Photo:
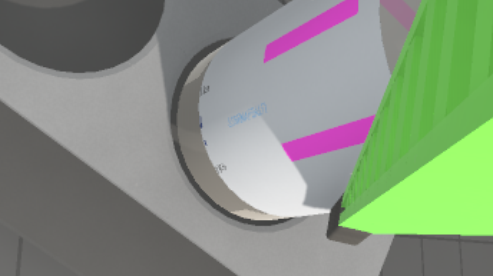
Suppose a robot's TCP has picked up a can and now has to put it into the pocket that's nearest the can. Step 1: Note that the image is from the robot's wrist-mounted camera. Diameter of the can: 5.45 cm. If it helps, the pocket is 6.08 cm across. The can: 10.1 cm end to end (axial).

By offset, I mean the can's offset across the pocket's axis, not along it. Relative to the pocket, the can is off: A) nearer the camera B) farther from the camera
A
